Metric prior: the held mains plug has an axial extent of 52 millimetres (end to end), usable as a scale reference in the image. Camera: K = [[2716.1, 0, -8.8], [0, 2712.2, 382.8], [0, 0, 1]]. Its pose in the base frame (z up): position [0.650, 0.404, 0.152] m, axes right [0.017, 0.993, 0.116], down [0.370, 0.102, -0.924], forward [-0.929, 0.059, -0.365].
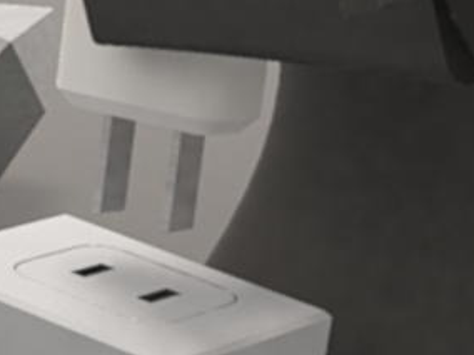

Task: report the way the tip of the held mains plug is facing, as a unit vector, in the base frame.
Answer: [0.12, 0.00, -0.99]
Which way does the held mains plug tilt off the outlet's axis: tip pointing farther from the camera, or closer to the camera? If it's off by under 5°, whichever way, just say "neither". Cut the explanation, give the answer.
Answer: closer
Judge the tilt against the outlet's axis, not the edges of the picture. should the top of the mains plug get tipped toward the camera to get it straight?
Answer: yes
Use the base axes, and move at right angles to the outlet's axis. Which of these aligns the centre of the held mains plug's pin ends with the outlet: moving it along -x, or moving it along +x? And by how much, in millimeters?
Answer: -x, 1 mm
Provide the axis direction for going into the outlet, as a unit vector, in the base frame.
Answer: [0.00, 0.00, -1.00]
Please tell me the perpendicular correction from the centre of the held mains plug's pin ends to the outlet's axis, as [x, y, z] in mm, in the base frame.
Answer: [-0.8, -1.1, 0.0]
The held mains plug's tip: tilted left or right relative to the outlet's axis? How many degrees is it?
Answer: right, 1°
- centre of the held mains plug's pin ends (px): (142, 222)
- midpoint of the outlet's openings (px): (125, 282)
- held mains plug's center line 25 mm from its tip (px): (163, 55)
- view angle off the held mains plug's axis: 79°
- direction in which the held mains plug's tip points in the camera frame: [-0.11, 0.96, 0.25]
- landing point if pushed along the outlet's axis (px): (132, 285)
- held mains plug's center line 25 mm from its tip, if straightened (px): (165, 59)
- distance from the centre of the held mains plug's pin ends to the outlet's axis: 1 mm
